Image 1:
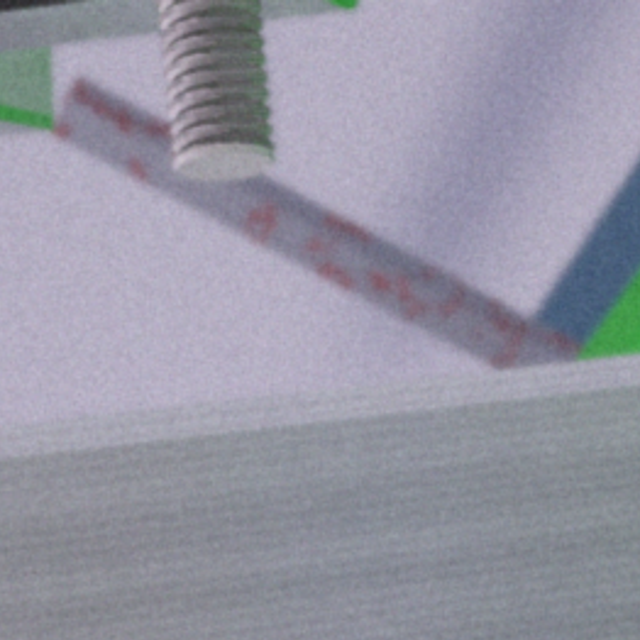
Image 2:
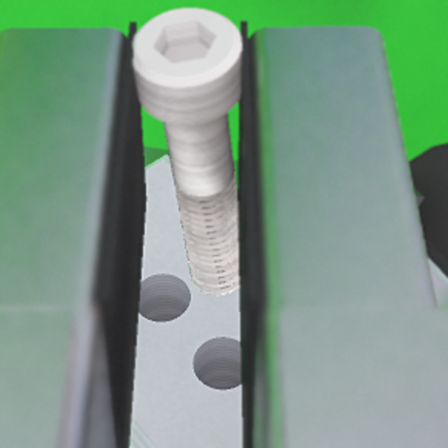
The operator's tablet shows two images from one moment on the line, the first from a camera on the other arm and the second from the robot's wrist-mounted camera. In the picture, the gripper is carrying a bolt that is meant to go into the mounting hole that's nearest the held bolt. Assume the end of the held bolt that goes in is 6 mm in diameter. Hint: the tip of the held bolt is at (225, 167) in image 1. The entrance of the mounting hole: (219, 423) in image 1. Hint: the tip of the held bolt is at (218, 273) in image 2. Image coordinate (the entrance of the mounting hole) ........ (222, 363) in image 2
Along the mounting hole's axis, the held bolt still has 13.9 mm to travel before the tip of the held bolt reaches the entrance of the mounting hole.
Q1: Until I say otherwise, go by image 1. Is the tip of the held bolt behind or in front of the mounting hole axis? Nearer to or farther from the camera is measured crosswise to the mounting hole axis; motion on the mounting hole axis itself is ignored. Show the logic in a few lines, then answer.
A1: Image 1: leading end at (225, 167), mounting hole at (219, 423)
Image 2: leading end at (218, 273), mounting hole at (222, 363)
Let g be the gap along the axis, d the offset away from image 1's camera, and s the offset to the right in image 1
s ≈ 2.3 mm
In image 1 it looks 14.0 mm out along the axis: 1.0 g - 0.08 d = 14.0
In image 2 it looks -0.3 mm across the axis (right is positive): -0.84 d - 0.54 s = -0.3
Solving: g = 13.9 mm, d = -1.1 mm
So: in front
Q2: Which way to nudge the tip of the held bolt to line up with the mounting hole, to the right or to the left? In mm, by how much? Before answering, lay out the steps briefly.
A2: Leading end at (225, 167), mounting hole at (219, 423)
Gap along the axis ≈ 13.9 mm
Pushed straight in, it lands at (259, 417)
Its miss has a component of 41.0 px to the right
Scale that way ≈ 17.54 px/mm
Offset = 41.0 / 17.54 = 2.3 mm
So: left, 2.3 mm
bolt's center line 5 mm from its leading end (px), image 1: (216, 76)
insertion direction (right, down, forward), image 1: [0.13, 0.99, 0.11]
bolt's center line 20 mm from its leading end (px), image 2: (200, 148)
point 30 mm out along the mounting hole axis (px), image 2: (219, 196)
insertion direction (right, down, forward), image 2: [0.03, 0.64, 0.77]
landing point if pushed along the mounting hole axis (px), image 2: (219, 343)
